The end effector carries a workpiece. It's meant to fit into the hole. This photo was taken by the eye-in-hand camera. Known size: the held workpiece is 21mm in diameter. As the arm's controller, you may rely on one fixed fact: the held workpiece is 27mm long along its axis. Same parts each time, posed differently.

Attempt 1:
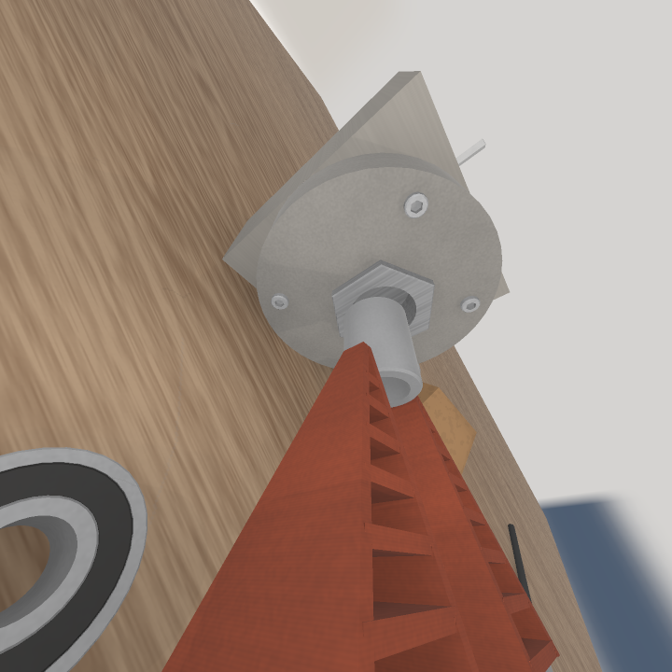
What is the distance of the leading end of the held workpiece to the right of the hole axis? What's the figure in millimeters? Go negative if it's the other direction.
-3

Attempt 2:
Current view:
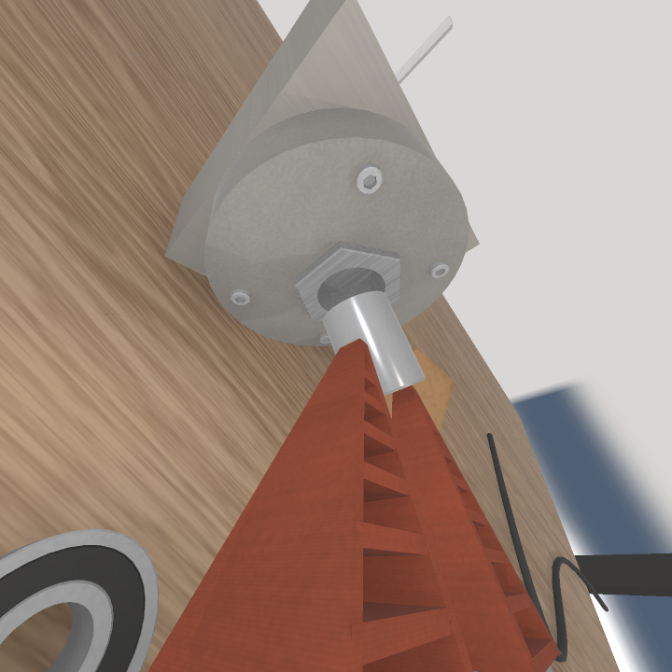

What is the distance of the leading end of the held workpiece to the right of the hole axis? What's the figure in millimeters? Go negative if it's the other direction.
0

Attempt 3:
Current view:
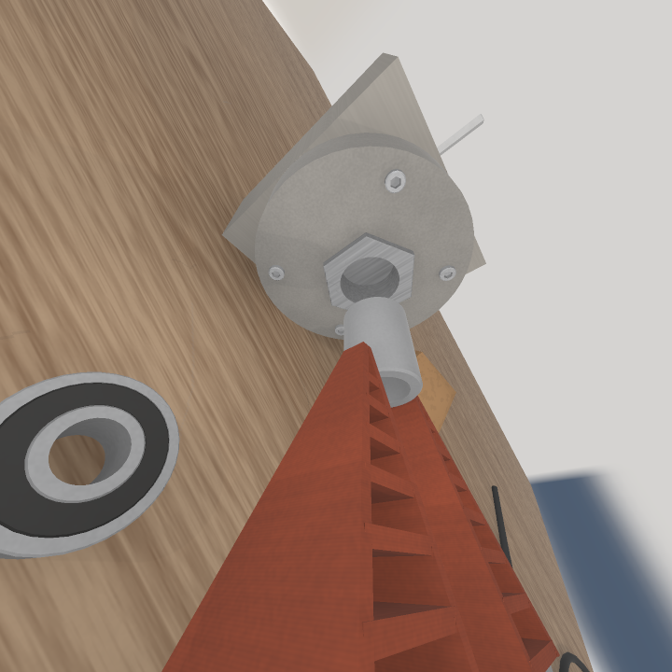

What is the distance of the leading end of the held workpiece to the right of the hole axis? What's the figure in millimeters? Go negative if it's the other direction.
0
